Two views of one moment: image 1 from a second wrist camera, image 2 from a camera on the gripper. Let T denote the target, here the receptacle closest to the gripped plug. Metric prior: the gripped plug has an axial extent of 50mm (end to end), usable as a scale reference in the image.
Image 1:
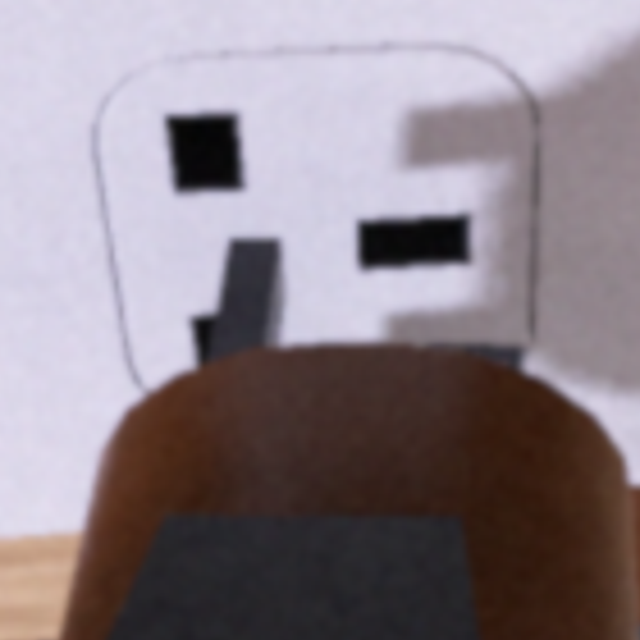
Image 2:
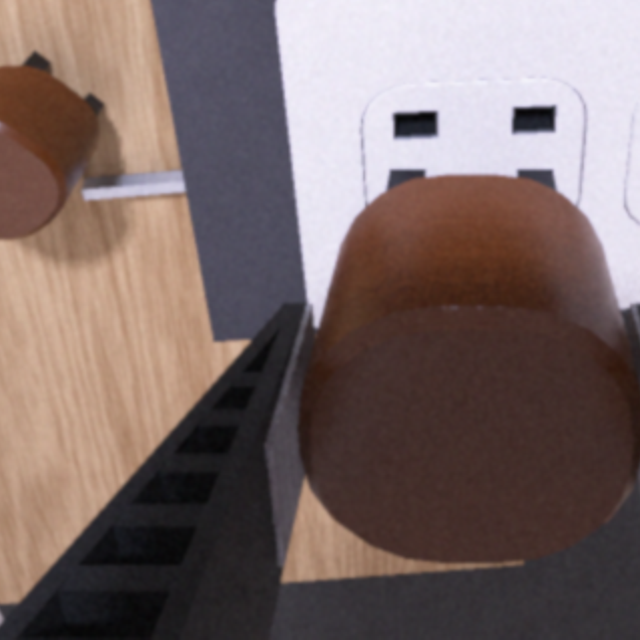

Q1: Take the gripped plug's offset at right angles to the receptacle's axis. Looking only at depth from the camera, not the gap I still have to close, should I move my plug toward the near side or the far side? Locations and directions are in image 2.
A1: Toward the near side.
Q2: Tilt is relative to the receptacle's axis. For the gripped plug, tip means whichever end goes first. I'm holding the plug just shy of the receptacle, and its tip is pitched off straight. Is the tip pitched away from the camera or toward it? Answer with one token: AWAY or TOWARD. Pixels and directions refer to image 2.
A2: AWAY
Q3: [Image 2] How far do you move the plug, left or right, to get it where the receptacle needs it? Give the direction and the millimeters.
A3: 2.3 mm right
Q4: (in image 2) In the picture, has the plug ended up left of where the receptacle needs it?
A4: Yes
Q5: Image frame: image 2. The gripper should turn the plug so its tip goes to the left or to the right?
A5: So the tip goes to the left.
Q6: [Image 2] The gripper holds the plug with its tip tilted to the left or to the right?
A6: The tip is tilted to the right.
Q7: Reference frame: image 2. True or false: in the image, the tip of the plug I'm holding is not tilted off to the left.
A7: True
